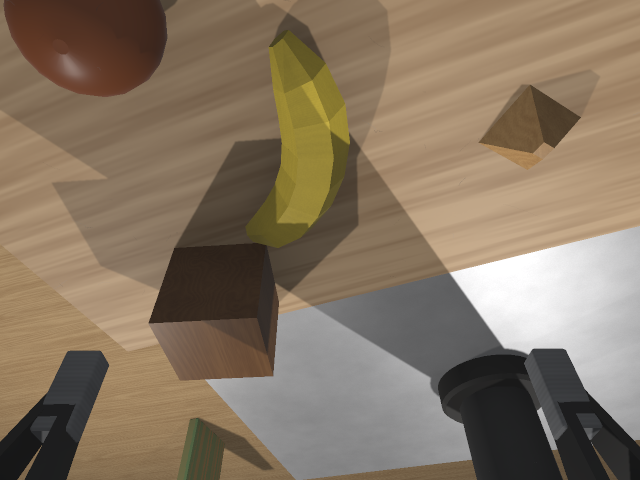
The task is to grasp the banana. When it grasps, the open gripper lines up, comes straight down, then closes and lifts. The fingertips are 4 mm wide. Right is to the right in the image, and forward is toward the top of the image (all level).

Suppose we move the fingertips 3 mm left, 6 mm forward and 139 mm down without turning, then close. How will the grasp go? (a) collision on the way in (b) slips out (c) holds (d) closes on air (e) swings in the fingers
c
